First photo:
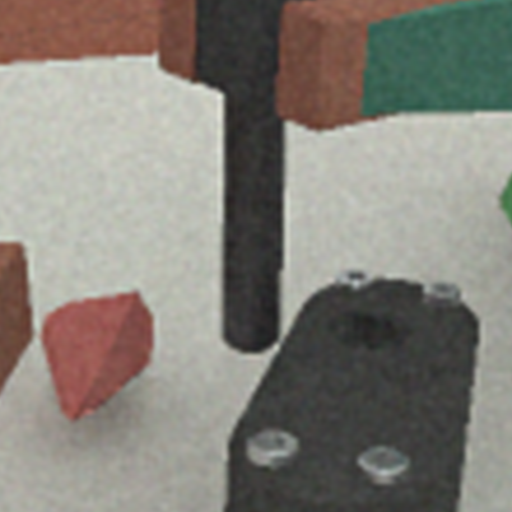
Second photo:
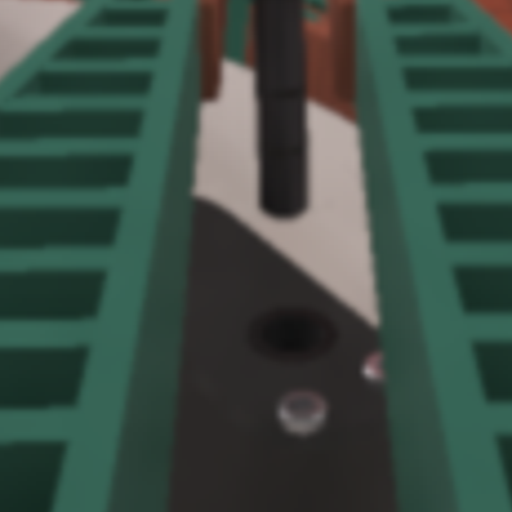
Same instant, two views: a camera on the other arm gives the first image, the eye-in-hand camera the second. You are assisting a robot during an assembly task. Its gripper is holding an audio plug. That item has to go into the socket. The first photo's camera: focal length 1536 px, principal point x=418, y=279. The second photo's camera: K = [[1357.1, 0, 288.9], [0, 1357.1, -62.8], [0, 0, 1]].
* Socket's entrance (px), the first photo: x=369, y=329
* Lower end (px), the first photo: x=250, y=344
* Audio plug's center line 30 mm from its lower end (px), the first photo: x=256, y=78
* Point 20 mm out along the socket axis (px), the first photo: x=383, y=168
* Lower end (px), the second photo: x=284, y=212
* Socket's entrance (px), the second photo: x=292, y=333
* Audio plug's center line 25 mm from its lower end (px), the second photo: x=278, y=21
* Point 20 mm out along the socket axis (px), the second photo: x=291, y=175
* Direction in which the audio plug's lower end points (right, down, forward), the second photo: [0.03, 0.96, 0.28]
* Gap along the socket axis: 3.8 mm
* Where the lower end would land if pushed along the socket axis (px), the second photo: x=284, y=239
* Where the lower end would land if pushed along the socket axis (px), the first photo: x=248, y=375
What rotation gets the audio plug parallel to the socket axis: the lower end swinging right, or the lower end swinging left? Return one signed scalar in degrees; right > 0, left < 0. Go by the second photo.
-1
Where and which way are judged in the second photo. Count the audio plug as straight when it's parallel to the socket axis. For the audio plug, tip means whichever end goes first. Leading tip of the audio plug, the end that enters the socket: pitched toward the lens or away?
Toward the lens
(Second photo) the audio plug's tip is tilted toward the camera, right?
yes
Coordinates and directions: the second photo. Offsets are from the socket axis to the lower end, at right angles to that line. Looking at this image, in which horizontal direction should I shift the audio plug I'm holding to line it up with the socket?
To the right.
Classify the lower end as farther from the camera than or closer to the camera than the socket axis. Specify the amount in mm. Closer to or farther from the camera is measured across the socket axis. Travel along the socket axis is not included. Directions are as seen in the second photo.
Farther, 19.2 mm
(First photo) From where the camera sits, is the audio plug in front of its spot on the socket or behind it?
in front
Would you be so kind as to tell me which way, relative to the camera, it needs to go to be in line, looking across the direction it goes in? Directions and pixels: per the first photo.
Away from the camera
